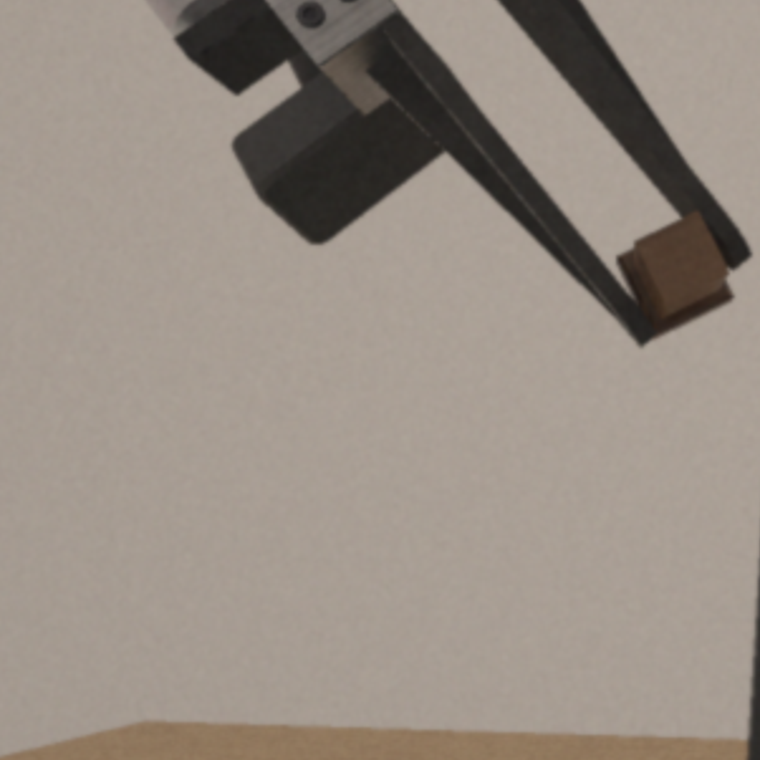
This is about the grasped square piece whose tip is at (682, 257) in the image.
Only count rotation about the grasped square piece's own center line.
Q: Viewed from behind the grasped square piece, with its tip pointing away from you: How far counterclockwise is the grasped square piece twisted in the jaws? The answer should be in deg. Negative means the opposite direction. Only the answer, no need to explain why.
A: 13.2
